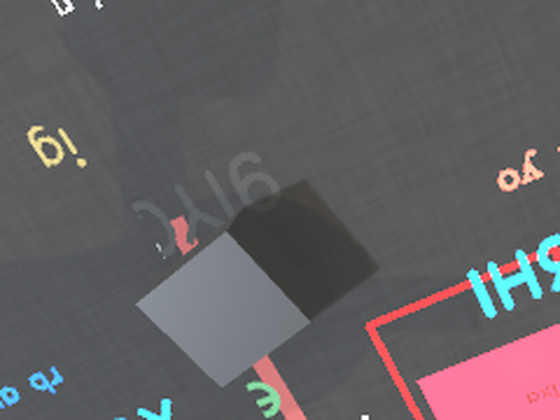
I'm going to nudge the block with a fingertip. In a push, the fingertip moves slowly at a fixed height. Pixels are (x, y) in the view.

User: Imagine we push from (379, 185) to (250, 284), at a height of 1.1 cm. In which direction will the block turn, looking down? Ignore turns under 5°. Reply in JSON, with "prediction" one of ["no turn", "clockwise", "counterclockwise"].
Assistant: {"prediction": "no turn"}
